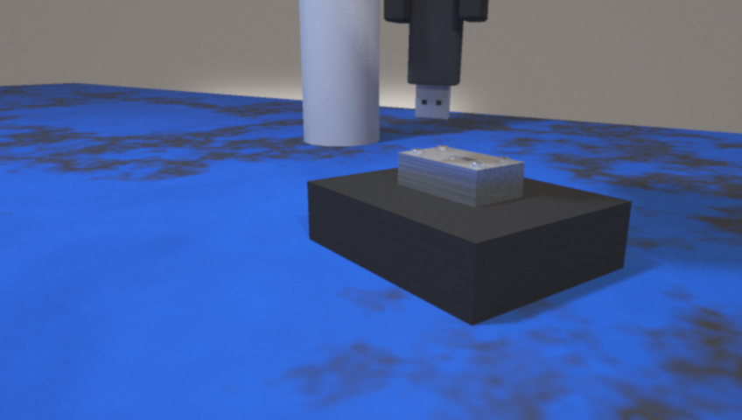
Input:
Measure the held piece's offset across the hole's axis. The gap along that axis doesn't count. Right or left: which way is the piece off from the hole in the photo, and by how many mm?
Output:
Left, 12 mm
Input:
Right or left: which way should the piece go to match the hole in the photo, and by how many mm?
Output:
Right, 12 mm
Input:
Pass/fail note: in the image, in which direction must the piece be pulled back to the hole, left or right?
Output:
Right
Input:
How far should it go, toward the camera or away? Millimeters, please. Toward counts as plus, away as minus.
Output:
-11 mm
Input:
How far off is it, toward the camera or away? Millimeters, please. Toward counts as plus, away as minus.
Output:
+11 mm
